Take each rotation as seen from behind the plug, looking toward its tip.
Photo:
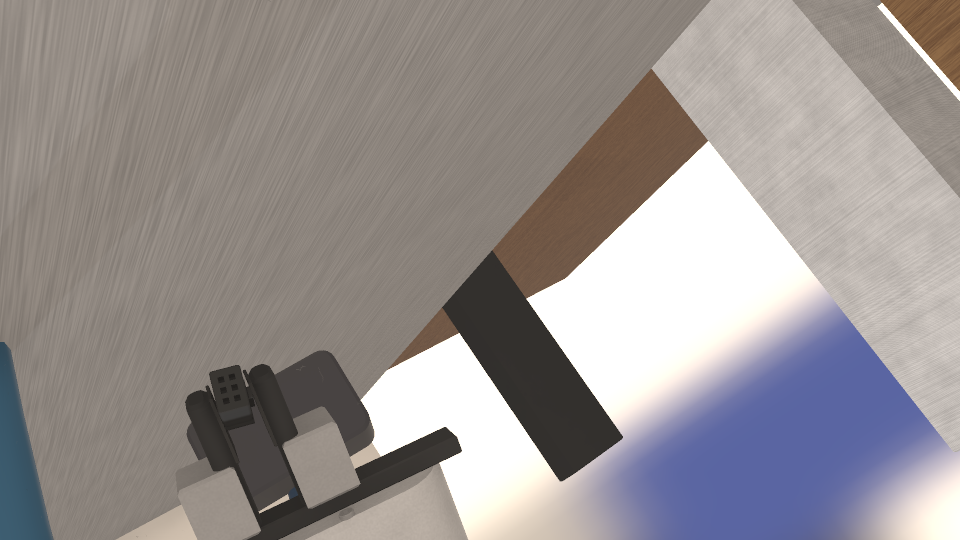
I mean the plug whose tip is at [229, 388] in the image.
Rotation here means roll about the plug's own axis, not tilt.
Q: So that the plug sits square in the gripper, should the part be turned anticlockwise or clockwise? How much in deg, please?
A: 8 degrees clockwise
